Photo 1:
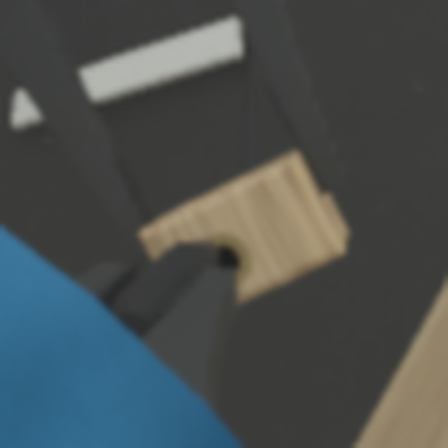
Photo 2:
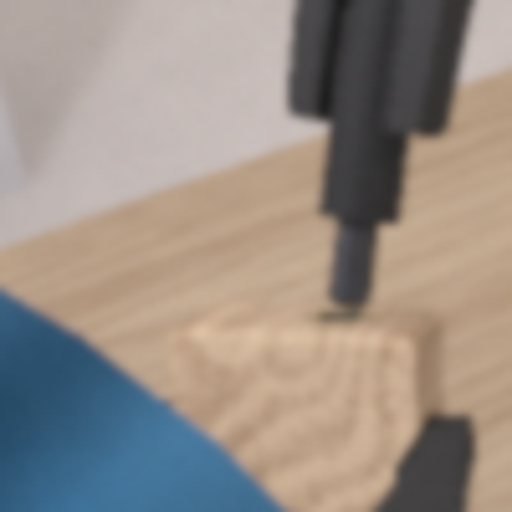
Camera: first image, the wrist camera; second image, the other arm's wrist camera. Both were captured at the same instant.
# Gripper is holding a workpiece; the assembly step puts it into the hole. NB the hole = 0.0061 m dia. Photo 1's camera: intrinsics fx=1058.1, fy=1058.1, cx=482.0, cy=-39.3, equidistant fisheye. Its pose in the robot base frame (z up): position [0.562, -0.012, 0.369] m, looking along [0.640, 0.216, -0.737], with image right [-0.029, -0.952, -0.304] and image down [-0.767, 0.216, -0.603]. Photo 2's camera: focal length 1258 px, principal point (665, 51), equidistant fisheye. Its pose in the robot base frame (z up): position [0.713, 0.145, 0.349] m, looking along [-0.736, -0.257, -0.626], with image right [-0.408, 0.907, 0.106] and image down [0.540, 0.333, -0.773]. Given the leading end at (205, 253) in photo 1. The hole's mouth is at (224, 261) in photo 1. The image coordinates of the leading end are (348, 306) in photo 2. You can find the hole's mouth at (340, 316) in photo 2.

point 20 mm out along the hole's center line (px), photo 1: (206, 283)
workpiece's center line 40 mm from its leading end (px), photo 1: (137, 329)
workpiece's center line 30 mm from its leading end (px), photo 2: (378, 67)
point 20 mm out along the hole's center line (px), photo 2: (336, 160)
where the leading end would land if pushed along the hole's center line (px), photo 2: (349, 321)
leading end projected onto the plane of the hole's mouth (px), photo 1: (206, 251)
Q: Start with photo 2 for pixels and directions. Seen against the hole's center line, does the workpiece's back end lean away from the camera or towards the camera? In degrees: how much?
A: away, 1.4°
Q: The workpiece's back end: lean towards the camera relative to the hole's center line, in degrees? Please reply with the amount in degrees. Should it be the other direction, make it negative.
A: -1.4
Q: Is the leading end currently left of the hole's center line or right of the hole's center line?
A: right
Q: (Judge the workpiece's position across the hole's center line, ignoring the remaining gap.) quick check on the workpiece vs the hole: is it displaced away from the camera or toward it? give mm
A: toward the camera, 3.3 mm
